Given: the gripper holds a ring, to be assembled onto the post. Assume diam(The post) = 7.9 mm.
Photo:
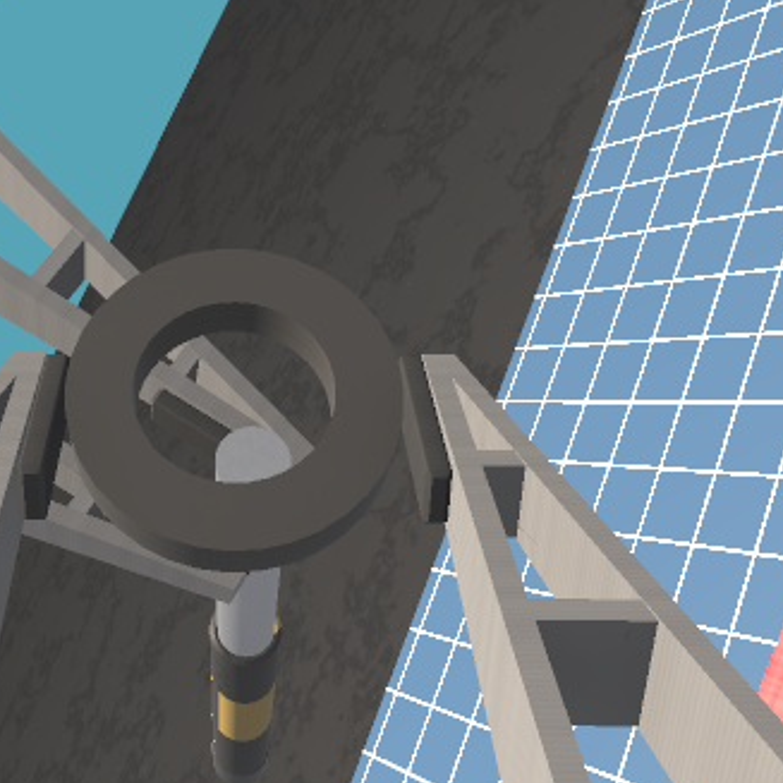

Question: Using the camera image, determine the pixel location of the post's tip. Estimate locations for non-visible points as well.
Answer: (252, 461)
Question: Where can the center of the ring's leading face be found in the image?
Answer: (233, 415)
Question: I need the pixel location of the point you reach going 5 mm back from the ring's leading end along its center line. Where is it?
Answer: (233, 391)
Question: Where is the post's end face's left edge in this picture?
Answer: (215, 459)
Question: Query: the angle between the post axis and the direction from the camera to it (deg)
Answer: 24.8
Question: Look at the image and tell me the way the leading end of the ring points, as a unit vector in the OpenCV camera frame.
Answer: [0.01, 0.57, 0.82]
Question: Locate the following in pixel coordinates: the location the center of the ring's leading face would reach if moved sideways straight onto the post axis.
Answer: (254, 427)
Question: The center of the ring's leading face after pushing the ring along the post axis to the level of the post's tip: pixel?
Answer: (232, 449)
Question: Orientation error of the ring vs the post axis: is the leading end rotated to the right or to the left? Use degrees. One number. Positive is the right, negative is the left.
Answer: -0.3
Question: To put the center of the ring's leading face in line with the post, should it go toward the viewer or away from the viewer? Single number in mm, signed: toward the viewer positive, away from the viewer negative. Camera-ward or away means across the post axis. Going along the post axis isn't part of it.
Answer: 1.3
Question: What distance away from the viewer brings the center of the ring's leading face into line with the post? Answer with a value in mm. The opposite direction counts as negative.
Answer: -1.3
